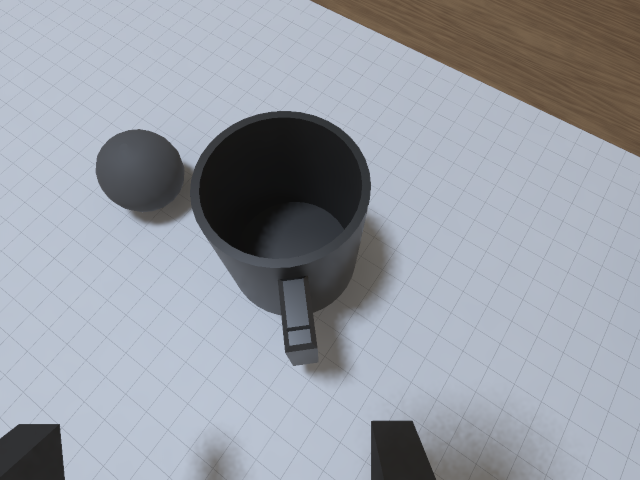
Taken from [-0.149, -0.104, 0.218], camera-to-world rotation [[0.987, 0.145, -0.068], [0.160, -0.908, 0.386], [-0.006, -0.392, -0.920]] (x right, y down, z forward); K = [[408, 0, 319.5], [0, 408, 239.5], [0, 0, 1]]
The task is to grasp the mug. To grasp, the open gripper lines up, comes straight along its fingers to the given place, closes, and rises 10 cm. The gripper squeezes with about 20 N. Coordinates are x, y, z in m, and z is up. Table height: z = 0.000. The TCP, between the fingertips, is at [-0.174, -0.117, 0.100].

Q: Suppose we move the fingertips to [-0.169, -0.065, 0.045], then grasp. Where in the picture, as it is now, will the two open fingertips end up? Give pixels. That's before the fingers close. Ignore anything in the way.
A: [198, 310] and [381, 308]

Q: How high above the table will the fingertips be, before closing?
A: 0.045 m

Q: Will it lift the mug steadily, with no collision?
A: Yes.

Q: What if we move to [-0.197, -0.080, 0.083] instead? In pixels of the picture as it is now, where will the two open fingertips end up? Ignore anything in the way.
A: [76, 313] and [311, 310]

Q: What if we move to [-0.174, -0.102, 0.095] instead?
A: [96, 392] and [374, 389]
